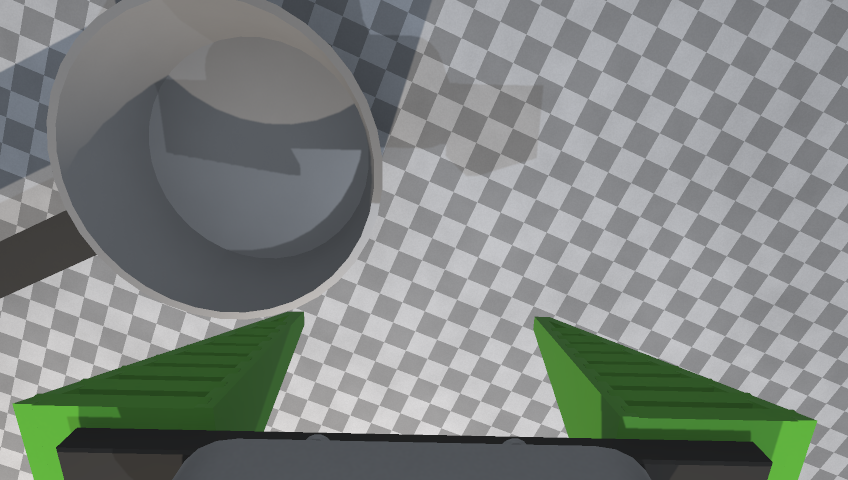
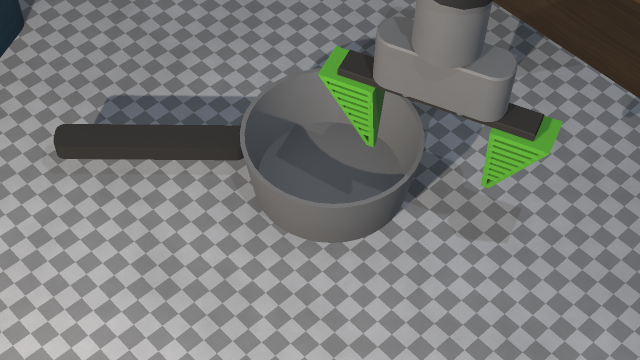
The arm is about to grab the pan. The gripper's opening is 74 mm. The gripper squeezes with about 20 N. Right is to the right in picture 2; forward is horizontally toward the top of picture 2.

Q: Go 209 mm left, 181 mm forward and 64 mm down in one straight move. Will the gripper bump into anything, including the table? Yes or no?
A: No
